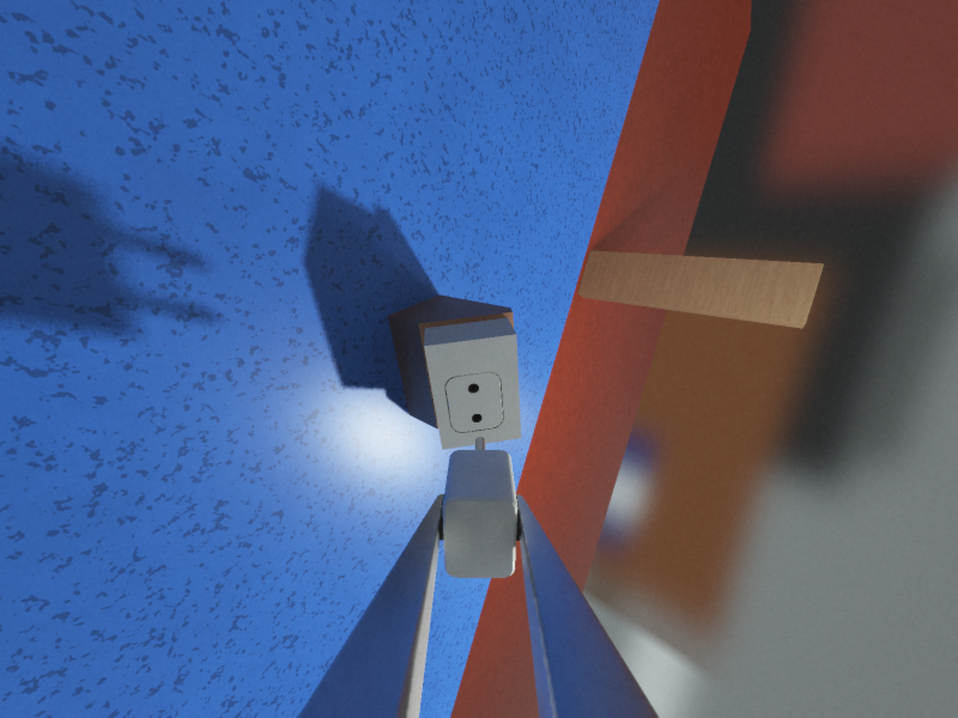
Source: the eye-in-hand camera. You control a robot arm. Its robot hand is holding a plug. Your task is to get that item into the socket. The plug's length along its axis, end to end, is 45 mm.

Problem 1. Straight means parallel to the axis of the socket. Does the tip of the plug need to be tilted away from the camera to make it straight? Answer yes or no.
no
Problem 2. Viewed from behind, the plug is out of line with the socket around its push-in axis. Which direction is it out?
Clockwise
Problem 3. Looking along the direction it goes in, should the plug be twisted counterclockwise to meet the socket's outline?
Yes.
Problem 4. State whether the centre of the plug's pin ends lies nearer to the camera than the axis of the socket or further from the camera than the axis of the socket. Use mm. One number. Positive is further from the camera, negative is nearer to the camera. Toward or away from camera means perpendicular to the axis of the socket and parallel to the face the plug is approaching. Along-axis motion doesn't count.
3.7
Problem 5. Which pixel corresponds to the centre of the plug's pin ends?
(480, 459)
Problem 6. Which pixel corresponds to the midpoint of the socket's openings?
(475, 403)
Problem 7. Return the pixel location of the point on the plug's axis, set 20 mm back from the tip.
(480, 489)
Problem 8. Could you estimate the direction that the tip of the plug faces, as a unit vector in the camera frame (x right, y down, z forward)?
[0.01, -0.33, 0.95]
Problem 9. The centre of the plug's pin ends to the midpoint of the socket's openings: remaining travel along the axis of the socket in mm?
37.8 mm
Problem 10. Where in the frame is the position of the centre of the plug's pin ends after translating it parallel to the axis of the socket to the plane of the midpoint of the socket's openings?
(471, 410)
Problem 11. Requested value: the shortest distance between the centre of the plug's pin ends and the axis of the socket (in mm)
4.4 mm
